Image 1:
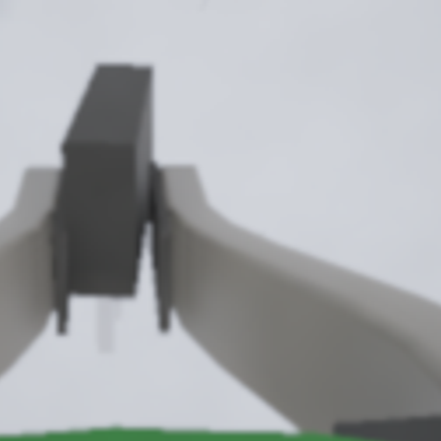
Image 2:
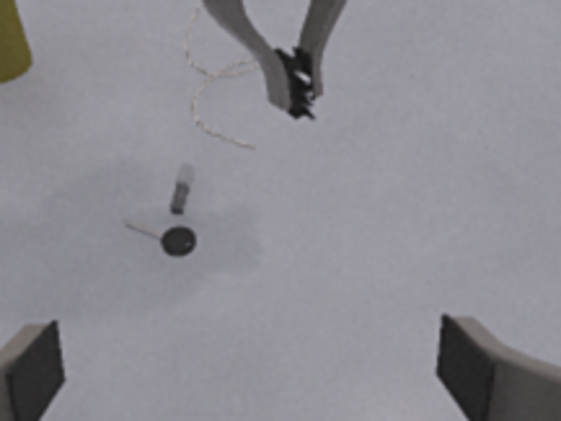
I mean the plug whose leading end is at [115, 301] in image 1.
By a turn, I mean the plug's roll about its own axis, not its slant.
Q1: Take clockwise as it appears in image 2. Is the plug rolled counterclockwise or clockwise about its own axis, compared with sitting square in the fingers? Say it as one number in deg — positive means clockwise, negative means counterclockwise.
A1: -6.7

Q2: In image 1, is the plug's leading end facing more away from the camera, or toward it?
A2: away

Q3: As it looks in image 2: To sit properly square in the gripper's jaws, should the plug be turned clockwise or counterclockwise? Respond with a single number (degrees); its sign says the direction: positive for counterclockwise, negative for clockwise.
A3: -6.7
